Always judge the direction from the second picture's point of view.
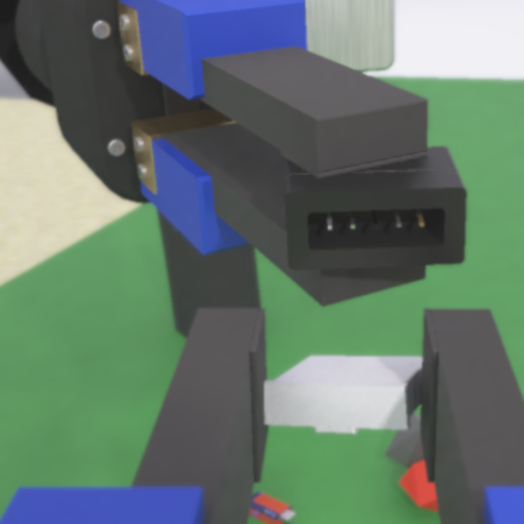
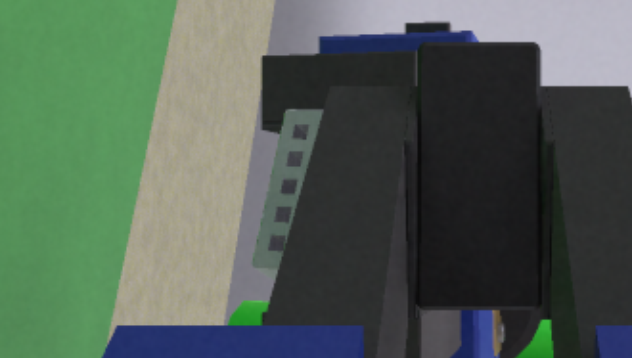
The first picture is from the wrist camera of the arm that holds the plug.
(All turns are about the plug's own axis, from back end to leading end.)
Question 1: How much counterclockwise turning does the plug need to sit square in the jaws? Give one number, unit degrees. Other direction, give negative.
4.3
